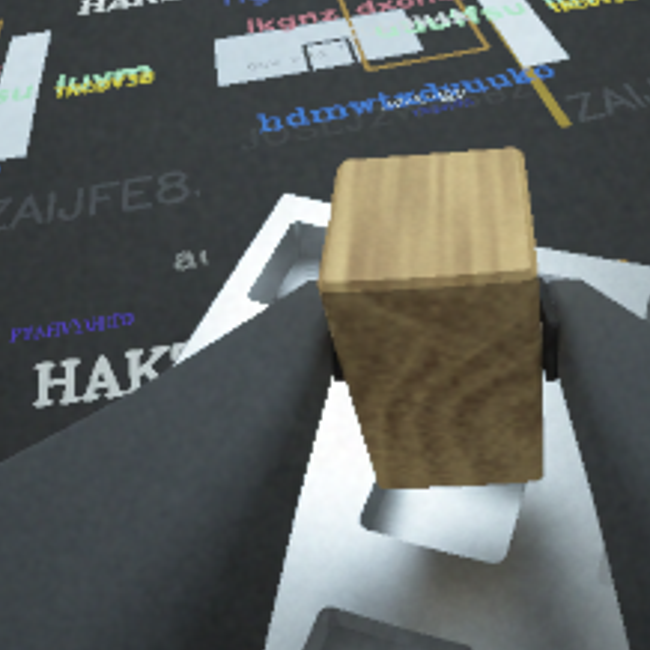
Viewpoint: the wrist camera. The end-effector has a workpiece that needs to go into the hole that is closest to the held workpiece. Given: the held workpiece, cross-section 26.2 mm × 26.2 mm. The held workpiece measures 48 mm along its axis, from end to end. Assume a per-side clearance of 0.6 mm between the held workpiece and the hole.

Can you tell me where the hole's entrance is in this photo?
(449, 484)
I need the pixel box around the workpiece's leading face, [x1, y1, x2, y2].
[383, 363, 539, 487]
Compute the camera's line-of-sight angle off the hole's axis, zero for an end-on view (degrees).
26.0
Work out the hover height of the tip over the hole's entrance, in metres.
0.0221
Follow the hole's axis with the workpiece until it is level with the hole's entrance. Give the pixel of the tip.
(460, 480)
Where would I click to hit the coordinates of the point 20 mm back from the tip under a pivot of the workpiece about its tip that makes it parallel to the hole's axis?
(459, 356)
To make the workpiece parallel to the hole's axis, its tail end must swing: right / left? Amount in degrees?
4.7° right
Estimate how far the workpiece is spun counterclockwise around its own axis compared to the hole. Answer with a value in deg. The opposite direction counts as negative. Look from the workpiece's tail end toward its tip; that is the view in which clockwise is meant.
16.9
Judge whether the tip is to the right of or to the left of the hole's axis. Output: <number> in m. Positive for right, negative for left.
0.0020
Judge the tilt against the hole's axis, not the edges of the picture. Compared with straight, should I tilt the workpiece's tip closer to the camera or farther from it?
Farther from the camera.
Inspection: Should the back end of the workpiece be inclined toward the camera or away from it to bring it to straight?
The back end should be inclined 4.7° toward the camera.
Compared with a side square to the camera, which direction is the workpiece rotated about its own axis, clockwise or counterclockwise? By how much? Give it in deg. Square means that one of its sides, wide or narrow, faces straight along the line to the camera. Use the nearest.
6.4° clockwise
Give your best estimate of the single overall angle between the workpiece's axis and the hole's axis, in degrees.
6.6
